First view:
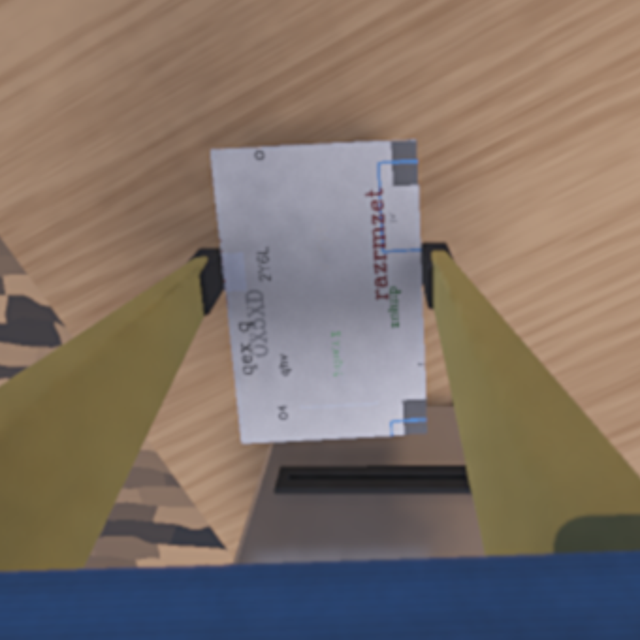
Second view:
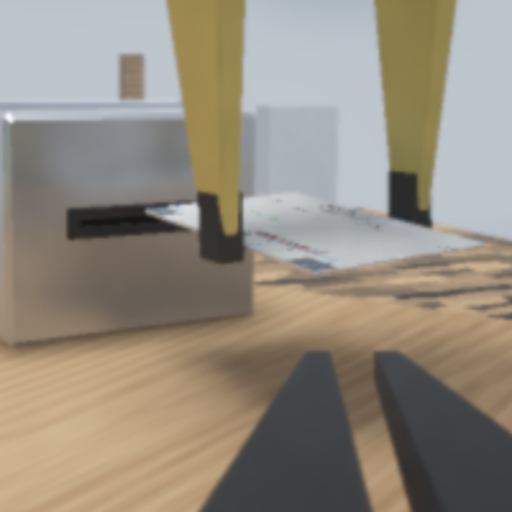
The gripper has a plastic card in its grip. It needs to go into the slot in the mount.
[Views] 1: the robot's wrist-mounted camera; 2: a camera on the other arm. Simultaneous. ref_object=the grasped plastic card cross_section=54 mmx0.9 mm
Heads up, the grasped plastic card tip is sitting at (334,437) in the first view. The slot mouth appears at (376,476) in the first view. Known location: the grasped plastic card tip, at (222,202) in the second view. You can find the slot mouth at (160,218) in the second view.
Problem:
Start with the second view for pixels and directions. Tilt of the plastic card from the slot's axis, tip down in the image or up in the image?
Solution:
Up

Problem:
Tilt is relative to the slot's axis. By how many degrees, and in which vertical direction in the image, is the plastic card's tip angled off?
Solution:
2° up

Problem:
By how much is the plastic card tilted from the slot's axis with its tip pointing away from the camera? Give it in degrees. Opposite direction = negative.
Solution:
-2

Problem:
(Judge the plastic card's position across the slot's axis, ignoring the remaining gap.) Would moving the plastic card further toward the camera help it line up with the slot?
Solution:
Yes

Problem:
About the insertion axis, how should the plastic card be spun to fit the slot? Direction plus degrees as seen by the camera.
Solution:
CW 2°

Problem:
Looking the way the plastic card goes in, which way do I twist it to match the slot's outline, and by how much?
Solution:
Clockwise, 2°

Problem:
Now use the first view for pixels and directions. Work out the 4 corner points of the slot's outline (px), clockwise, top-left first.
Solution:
(290,474), (464,473), (465,479), (288,479)

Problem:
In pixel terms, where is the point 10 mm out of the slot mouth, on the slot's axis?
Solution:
(375,449)

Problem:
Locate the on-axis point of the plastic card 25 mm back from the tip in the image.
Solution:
(329,358)

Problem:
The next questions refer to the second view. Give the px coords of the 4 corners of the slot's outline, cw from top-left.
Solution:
(80,220), (233,210), (233,216), (80,227)

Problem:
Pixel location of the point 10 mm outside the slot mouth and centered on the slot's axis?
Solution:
(174,222)

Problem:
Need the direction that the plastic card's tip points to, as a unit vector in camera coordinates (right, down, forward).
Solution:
[-0.54, -0.16, 0.82]

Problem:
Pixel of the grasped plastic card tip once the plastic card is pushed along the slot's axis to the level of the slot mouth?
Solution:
(192,195)

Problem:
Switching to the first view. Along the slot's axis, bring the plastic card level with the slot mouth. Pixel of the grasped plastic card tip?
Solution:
(337,495)

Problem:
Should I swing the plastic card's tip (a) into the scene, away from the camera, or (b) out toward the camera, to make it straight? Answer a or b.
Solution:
a

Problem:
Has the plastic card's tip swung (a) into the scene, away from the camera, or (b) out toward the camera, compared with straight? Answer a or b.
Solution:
b

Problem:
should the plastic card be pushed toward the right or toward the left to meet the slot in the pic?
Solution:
toward the right

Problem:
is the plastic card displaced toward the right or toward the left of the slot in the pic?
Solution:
toward the left
